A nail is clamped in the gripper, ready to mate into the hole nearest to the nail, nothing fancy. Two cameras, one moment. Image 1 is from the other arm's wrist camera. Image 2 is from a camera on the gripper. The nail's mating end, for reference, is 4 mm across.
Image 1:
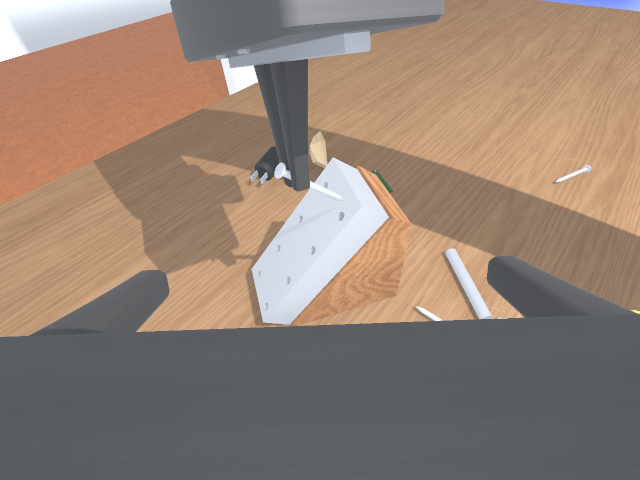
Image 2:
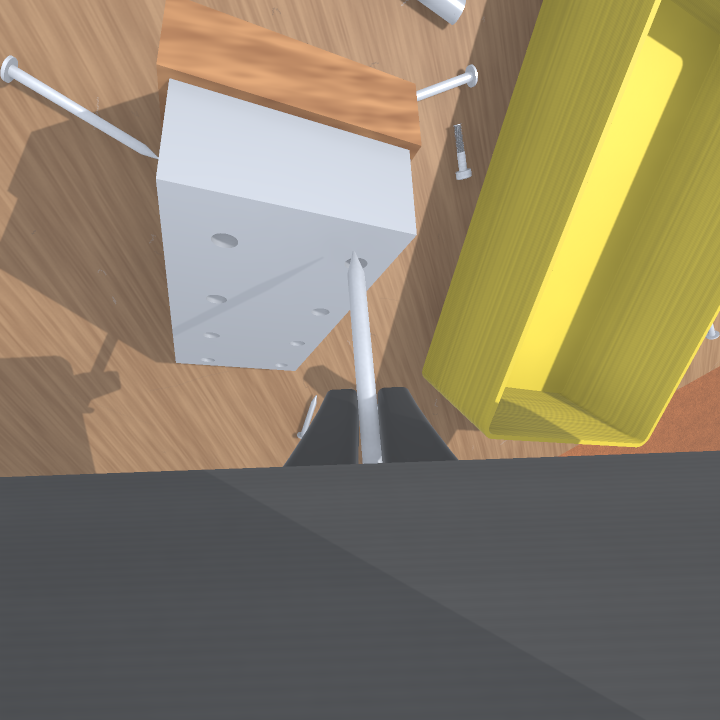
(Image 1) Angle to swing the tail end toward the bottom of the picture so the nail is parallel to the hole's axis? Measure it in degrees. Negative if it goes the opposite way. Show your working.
Tip at (344, 200)
50 mm back along its center line: (280, 170)
If it were straight, that would be at (276, 172)
The difference has a component of 3.0 px toward the top of the picture
At about 1.88 px/mm, that's 3.0 / 1.88 = 1.6 mm
Its tail end leans asin(1.6 / 50) = 2° that way, so its tip points toward the bottom of the picture
=> +2
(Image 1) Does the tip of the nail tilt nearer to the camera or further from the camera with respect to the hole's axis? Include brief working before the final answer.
If it were straight, the nail would be seen about 52° from end-on
It's seen about 49° from end-on
Its tail end leans 52 - 49 = 3° nearer to the camera, so its tip points further from the camera
=> further
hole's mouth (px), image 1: (341, 216)
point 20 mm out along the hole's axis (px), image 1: (316, 207)
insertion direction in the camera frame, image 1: [0.77, 0.23, 0.59]
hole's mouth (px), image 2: (355, 263)
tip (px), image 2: (353, 251)
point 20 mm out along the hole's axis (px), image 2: (358, 335)
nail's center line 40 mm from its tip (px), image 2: (368, 419)
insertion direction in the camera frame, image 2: [-0.03, -0.96, 0.29]
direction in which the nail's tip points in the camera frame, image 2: [-0.08, -0.94, 0.32]
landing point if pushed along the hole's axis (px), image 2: (353, 242)
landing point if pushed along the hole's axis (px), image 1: (347, 201)
